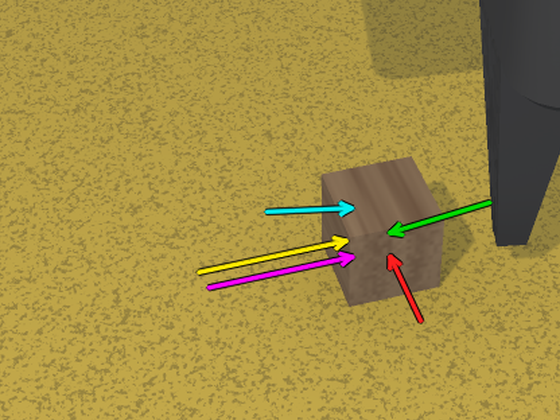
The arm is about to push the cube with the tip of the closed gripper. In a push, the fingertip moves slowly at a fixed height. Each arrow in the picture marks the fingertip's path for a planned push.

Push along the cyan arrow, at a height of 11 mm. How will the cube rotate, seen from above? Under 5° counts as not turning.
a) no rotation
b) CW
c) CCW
b
